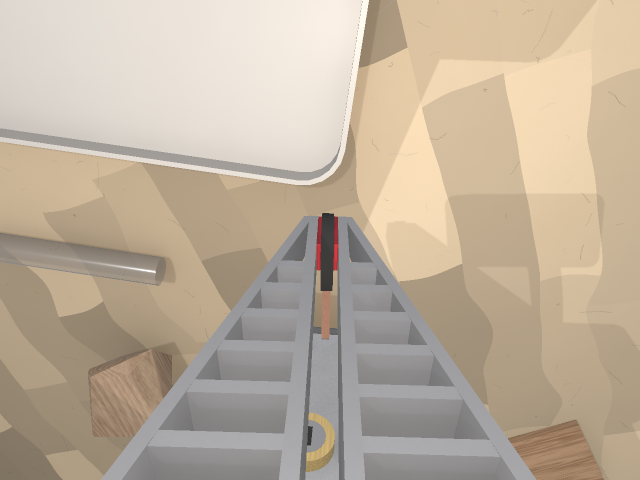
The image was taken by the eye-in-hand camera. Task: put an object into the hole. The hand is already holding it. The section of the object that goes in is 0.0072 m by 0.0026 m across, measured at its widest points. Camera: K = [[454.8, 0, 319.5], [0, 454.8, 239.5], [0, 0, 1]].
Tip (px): [325, 337]
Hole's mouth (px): [307, 435]
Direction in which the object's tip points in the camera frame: [-0.01, 0.87, 0.50]
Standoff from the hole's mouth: 0.0343 m
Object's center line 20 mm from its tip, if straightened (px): [327, 290]
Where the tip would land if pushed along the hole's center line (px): [322, 405]
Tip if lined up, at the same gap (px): [308, 365]
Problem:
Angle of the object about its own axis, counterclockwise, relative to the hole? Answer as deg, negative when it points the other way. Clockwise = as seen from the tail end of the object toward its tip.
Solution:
3
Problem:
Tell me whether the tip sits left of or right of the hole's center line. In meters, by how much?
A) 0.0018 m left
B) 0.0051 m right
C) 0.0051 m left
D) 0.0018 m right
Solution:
B
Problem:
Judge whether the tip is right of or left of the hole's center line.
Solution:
Right
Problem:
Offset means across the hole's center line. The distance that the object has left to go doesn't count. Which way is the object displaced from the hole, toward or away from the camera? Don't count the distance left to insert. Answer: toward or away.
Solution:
away
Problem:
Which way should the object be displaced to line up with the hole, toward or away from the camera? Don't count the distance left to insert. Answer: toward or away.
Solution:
toward
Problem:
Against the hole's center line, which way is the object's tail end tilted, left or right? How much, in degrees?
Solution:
Left, 1 deg
